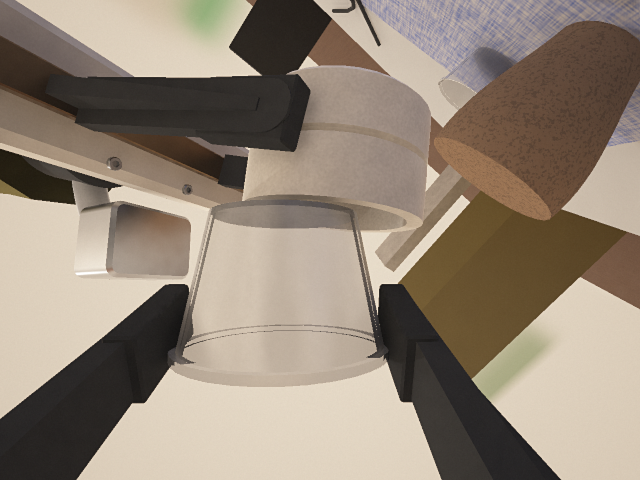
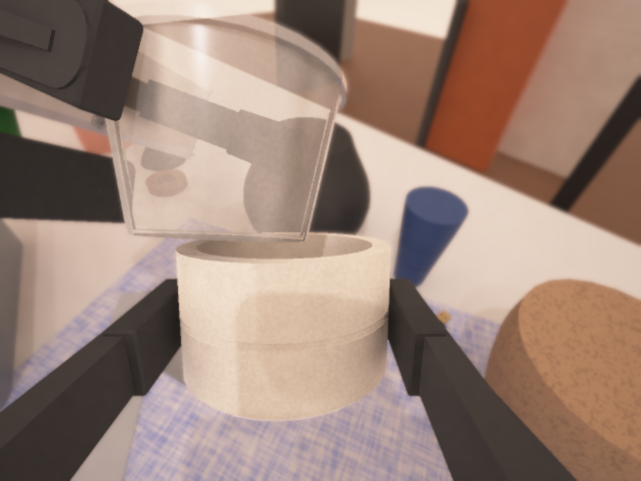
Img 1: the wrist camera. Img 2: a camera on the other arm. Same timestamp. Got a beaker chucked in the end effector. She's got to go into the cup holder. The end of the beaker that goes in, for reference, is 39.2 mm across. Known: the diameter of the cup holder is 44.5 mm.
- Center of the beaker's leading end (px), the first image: [284, 215]
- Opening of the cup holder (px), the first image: [331, 217]
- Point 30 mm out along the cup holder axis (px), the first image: [320, 318]
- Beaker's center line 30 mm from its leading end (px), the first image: [283, 328]
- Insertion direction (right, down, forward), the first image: [0.11, -0.99, 0.10]
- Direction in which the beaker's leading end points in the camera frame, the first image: [0.00, -0.99, 0.10]
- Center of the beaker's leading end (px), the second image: [223, 237]
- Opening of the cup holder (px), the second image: [286, 243]
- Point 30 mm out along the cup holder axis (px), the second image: [285, 124]
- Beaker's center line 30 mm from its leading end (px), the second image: [228, 108]
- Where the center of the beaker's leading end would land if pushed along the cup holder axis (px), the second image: [224, 247]
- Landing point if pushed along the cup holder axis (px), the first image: [285, 206]
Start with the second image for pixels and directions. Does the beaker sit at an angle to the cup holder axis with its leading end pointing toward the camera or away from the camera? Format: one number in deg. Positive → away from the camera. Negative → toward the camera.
-5
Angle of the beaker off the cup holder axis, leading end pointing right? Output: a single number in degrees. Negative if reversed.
-4
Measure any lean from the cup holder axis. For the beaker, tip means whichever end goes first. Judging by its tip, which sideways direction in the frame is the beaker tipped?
Left
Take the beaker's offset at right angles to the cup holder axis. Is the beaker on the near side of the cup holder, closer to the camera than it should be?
Yes
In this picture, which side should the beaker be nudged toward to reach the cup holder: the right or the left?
It should be nudged toward the right.
